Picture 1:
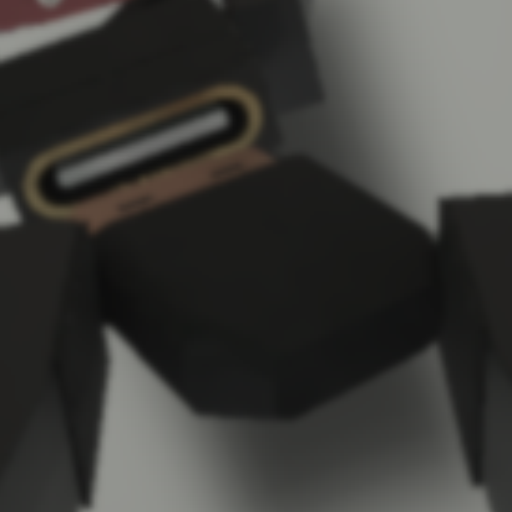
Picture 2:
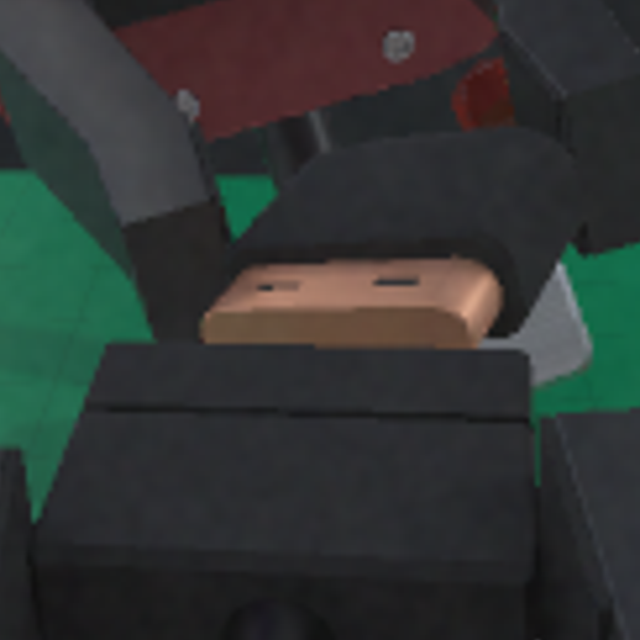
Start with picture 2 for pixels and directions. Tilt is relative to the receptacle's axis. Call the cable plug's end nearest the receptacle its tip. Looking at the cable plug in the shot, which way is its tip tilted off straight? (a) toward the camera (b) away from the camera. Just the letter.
b
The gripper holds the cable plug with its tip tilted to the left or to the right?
The tip is tilted to the left.
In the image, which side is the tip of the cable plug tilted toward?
Left
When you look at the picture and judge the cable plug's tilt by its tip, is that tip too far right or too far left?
The tip is too far left.
